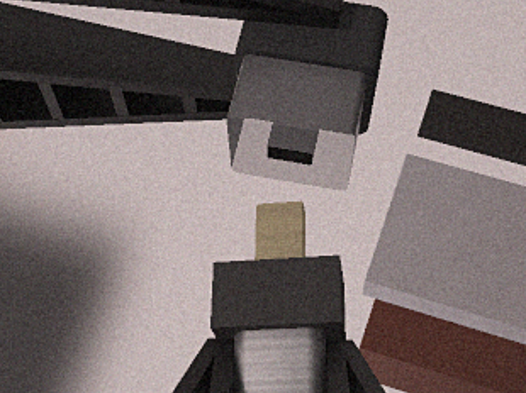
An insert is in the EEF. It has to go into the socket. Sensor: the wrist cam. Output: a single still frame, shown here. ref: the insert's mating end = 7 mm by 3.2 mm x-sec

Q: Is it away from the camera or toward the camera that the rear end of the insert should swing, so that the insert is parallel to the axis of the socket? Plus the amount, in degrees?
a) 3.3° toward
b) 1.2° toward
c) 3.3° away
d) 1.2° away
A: c

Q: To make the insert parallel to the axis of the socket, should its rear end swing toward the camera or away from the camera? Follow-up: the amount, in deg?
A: Away, 3.3°

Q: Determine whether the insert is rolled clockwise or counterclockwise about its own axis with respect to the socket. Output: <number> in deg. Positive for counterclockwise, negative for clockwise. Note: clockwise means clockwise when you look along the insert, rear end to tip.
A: 8.0

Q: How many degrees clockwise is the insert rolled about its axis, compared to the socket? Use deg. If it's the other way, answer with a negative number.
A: -8.0

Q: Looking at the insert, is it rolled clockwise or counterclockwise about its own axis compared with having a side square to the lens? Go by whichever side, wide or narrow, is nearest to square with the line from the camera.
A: Counterclockwise

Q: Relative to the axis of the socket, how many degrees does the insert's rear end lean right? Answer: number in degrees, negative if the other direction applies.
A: 10.7

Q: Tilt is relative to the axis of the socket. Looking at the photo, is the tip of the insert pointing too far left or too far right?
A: It's pointing too far left.

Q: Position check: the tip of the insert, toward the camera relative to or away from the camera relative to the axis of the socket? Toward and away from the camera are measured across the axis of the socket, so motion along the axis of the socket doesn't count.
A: Toward

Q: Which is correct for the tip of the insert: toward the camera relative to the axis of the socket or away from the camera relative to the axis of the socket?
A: Toward

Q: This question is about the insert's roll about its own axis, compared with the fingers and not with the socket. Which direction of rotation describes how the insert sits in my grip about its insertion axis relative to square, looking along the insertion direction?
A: Counterclockwise

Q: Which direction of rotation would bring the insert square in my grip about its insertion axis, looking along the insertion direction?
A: Clockwise

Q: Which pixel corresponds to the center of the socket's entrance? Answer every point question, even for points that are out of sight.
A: (289, 155)

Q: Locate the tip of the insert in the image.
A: (280, 207)

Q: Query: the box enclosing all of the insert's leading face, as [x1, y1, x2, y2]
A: [255, 200, 305, 214]

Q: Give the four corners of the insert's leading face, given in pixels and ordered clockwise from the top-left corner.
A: (255, 203), (303, 200), (305, 211), (259, 214)

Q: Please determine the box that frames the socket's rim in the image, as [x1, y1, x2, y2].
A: [266, 146, 312, 165]

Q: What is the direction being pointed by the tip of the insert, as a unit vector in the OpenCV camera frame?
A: [0.02, -0.91, 0.42]

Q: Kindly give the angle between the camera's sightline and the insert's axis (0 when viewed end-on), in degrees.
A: 58.8°

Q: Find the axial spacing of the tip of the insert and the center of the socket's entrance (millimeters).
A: 11 mm

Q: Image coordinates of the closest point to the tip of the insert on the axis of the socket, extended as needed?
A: (275, 216)

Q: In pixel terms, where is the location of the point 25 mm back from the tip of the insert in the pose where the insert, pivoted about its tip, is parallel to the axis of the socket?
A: (244, 364)

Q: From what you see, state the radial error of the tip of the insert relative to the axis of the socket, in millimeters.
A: 3 mm
